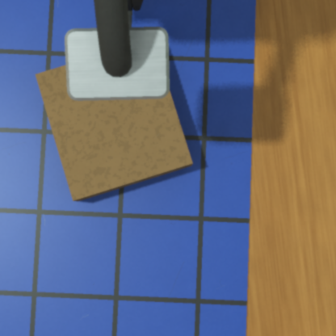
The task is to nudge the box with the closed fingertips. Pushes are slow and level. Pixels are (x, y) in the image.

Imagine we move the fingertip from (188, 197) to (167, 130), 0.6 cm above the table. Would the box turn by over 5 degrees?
Yes
